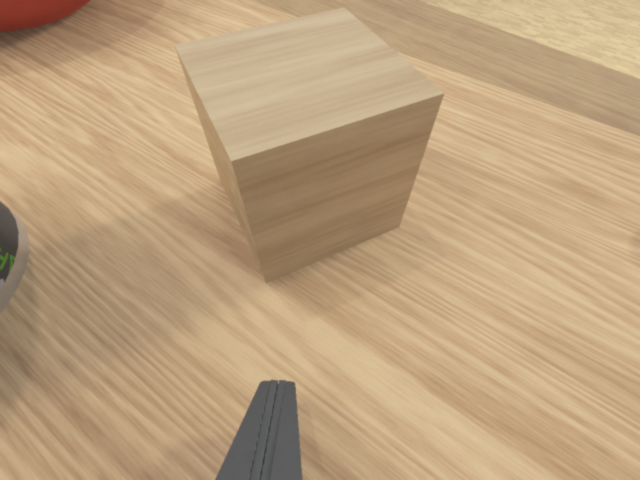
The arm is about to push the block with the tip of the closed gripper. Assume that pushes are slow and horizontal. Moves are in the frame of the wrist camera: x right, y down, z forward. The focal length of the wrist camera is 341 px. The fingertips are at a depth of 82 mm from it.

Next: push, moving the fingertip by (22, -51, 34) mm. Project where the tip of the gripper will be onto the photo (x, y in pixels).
(354, 197)

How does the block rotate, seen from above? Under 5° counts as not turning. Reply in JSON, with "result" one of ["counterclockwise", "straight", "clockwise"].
{"result": "counterclockwise"}

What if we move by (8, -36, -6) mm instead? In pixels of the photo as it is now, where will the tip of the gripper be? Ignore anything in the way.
(309, 239)

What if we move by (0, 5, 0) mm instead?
(278, 409)

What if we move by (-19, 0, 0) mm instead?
(198, 389)
